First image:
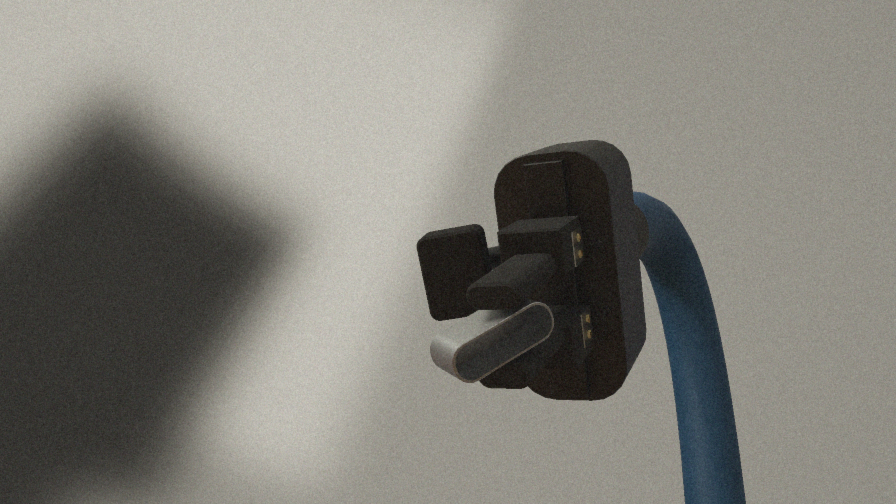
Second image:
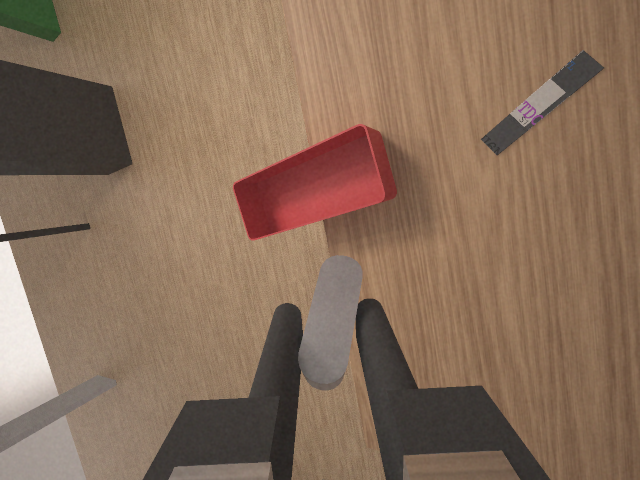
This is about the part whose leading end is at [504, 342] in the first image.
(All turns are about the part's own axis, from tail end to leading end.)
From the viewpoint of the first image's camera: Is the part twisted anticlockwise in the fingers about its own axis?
Yes

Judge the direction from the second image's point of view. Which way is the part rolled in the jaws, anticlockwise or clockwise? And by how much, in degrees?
16° clockwise
